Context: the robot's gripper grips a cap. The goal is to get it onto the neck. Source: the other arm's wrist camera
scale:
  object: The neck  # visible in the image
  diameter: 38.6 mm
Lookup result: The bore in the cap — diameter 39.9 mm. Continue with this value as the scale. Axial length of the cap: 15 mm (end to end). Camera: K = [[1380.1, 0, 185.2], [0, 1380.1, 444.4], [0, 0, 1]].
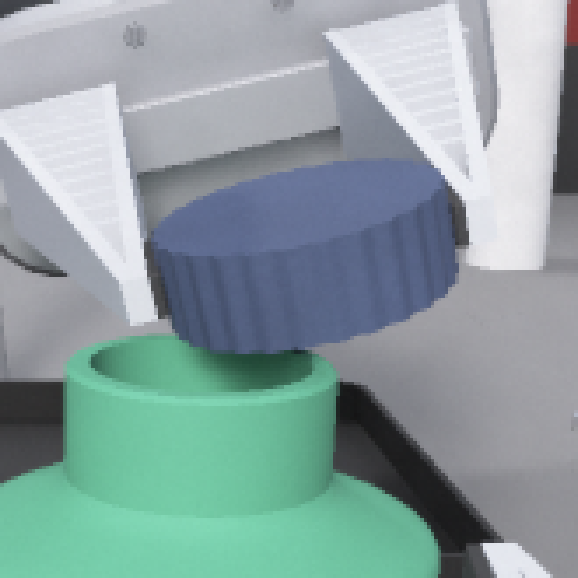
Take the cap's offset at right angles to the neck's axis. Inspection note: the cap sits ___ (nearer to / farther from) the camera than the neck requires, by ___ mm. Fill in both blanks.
Farther from, 21.0 mm
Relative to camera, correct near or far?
Near
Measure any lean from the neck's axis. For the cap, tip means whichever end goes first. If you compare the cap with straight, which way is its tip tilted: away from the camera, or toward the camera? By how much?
Away from the camera, 8 degrees
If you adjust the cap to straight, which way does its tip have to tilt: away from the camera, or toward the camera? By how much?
Toward the camera, 8 degrees
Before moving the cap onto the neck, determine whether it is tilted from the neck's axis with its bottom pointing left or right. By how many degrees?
Right, 14 degrees
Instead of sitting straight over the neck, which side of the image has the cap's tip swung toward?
Right
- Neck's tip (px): (201, 363)
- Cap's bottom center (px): (312, 295)
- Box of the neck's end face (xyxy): [70, 333, 331, 398]
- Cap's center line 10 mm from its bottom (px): (301, 233)
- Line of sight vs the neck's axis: 76 degrees
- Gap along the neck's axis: 6.1 mm
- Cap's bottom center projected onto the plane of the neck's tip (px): (310, 334)
